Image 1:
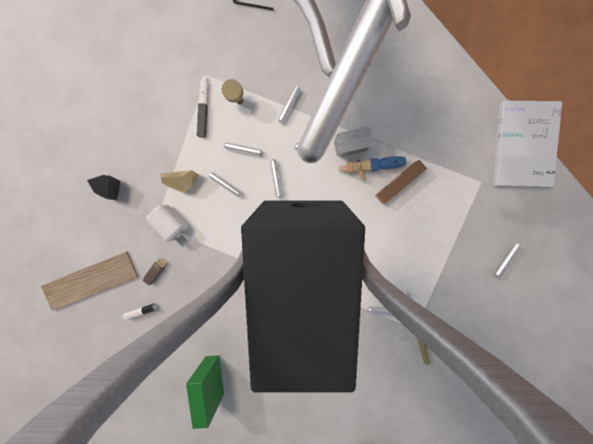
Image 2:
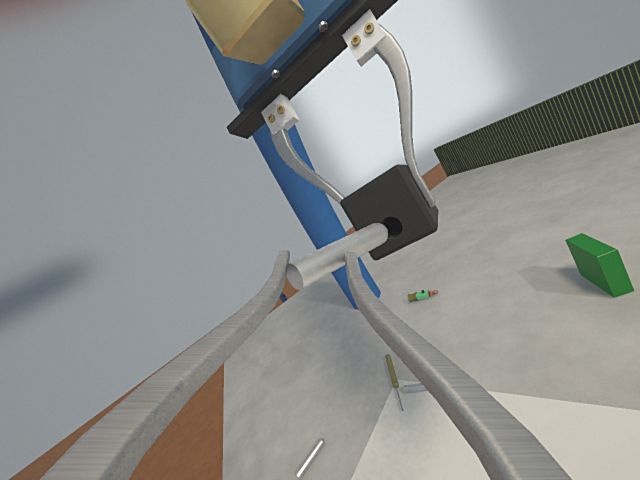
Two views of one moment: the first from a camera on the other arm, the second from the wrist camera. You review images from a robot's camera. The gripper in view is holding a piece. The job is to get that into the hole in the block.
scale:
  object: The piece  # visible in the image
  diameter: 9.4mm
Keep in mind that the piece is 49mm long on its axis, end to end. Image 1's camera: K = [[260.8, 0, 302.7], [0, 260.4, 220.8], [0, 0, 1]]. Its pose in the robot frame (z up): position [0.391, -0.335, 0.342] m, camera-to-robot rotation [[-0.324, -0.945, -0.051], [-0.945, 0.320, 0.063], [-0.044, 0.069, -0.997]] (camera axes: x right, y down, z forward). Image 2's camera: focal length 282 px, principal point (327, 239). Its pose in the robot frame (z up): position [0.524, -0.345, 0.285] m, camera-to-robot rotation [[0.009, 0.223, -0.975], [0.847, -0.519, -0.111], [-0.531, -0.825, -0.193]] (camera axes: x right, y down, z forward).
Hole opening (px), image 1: (305, 204)
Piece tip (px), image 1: (304, 161)
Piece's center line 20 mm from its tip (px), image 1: (333, 104)
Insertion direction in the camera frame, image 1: [0.00, 0.97, 0.24]
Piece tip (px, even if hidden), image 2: (383, 230)
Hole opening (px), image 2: (391, 227)
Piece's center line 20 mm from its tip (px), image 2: (352, 246)
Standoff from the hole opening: 15.3 mm
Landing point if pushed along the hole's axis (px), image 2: (389, 224)
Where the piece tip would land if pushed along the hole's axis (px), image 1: (304, 205)
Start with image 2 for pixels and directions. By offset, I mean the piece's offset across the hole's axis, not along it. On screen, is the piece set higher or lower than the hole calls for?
higher
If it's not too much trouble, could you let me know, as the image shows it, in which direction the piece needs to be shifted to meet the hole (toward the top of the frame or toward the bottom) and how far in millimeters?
Toward the bottom of the frame, 1.7 mm
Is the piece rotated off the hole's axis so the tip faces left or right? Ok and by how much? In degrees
25 degrees right
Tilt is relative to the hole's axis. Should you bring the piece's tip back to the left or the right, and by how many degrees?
The left, 25°
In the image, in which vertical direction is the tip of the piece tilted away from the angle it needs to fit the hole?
Up
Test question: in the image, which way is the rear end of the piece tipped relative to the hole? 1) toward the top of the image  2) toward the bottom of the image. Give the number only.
2
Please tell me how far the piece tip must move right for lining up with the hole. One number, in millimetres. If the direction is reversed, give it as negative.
1.0
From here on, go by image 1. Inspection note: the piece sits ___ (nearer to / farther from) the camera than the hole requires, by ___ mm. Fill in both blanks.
Nearer to, 2.0 mm
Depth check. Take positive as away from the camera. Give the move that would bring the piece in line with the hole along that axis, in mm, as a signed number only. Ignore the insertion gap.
+2.0
